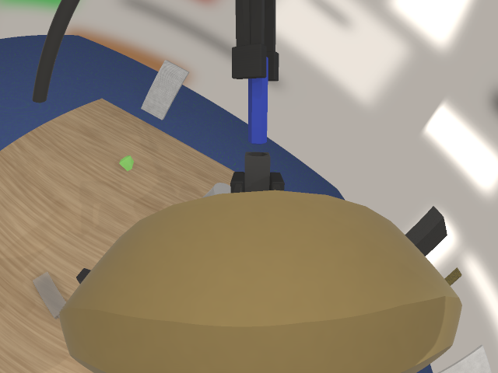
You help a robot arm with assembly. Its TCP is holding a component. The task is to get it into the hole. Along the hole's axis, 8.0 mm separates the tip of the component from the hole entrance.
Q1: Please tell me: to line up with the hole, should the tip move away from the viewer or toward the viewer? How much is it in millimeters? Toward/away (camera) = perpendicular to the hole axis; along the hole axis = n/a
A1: Unclear from this view: probably between 8.0 mm toward and 5.0 mm away. A closer look or another angle would help.
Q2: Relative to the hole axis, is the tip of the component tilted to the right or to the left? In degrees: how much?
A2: 0°
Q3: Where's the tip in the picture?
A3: [257, 142]
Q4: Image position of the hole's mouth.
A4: [257, 154]
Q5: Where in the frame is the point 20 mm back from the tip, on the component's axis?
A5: [257, 111]
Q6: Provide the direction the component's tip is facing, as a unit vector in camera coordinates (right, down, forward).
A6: [0.00, 0.90, 0.43]
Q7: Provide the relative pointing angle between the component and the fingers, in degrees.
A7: 0
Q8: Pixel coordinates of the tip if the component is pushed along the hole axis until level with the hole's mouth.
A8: [257, 154]
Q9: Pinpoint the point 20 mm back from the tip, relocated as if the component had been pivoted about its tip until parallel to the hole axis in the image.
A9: [257, 111]
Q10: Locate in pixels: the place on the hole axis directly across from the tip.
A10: [257, 142]
